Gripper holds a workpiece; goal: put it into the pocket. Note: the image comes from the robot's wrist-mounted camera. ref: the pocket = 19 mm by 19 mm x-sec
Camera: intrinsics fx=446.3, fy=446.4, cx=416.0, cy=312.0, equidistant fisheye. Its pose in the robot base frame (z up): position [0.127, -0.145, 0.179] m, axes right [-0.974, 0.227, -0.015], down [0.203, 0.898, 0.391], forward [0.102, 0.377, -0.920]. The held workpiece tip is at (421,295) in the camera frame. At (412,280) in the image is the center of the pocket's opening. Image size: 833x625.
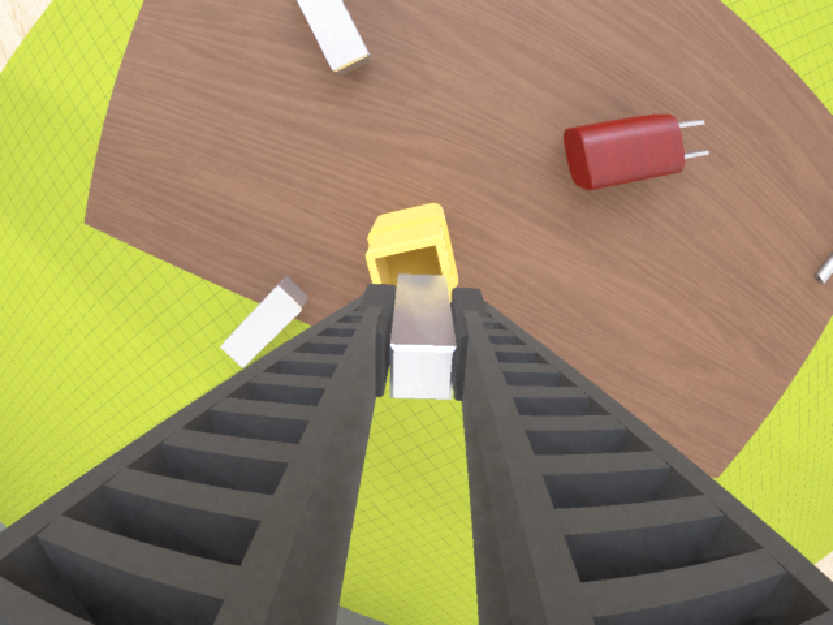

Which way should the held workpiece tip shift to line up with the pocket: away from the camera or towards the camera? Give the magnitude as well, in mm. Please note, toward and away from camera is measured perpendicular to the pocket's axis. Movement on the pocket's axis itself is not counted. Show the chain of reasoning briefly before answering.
Tip at (421,295), pocket at (412,280)
Gap along the axis ≈ 1.7 mm
Pushed straight in, it lands at (421,293)
Its miss has a component of 12.1 px away from the camera
Scale that way ≈ 3.07 px/mm
Offset = 12.1 / 3.07 = 3.9 mm
Final answer: 3.9 mm towards
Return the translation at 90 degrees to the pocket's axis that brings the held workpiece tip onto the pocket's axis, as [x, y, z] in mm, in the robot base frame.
[1.8, -4.6, 0.0]
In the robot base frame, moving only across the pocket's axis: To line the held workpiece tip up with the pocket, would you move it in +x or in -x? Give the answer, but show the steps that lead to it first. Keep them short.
Move right ≈ -2.9 mm, along [-0.96, 0.27, 0.00]
Move away from the camera ≈ -4.0 mm, along [0.27, 0.96, 0.00]
x: -2.9 × -0.96 + -4.0 × 0.27 = 1.7 mm
Final answer: +x
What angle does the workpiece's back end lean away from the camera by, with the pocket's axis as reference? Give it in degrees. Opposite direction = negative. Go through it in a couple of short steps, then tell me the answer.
Tip at (421,295)
30 mm back along its center line: (421,344)
If it were straight, that would be at (420,339)
The difference has a component of 5.2 px away from the camera
At about 3.67 px/mm, that's 5.2 / 3.67 = 1.4 mm
Its back end leans asin(1.4 / 30) = 3° that way, so its tip points towards the camera
Final answer: +3
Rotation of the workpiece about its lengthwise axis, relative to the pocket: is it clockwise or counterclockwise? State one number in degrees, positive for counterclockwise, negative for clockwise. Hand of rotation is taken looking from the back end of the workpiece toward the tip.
-15
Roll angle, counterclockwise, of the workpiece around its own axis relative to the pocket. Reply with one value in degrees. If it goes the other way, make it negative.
-15
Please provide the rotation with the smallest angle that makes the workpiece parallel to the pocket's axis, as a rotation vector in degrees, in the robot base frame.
[3, 0, 0]
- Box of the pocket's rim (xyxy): [374, 244, 448, 315]
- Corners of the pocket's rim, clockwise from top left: (374,258), (435,244), (448,302), (389,315)
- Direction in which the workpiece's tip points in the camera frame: [0.00, -0.43, 0.90]
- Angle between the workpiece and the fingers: 6°
